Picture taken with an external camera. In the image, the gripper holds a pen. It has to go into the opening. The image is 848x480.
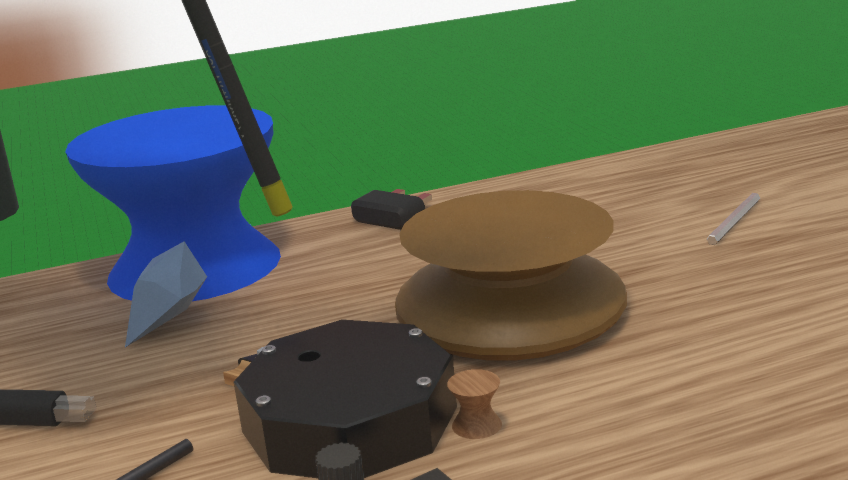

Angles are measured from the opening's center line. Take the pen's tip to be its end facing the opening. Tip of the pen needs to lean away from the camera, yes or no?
Yes

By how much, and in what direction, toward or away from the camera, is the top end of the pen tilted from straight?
7° away from the camera

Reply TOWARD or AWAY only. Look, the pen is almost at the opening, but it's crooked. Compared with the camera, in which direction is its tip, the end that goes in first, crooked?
TOWARD

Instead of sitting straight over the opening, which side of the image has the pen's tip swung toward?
Right

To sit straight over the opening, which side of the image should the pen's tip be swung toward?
Left

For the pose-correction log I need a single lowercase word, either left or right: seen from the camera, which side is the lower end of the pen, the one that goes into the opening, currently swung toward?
right

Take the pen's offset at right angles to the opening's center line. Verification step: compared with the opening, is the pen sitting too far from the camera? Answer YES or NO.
YES

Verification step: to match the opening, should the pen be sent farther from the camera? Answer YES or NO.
NO

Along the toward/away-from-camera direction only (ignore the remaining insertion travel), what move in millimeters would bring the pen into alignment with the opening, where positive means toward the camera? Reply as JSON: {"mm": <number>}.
{"mm": 1.6}

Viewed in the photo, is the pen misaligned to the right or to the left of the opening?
Left

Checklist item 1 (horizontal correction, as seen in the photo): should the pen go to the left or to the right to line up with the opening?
Right

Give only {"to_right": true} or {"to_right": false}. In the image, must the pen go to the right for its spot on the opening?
{"to_right": true}
